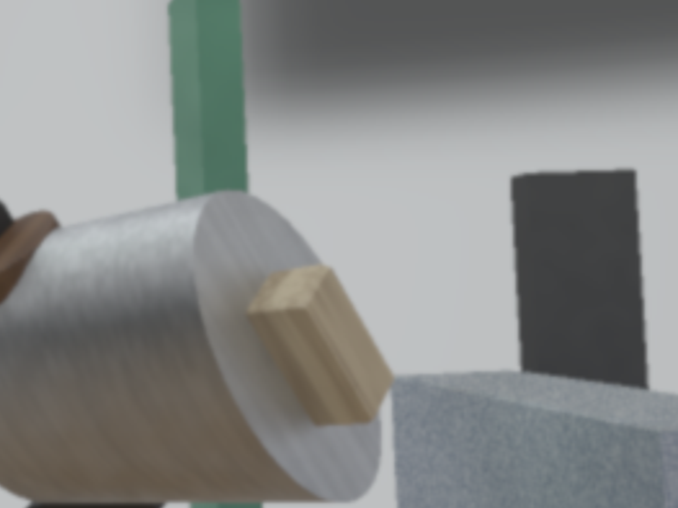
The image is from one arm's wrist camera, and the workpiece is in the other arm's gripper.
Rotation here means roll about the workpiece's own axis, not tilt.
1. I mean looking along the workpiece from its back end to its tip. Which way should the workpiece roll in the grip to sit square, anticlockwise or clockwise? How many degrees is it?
anticlockwise, 4°

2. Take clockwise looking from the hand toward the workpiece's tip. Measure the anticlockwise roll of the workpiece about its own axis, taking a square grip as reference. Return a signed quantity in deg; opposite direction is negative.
-4

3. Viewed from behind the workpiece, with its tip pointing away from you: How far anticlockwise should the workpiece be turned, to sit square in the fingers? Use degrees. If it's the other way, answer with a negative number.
+4
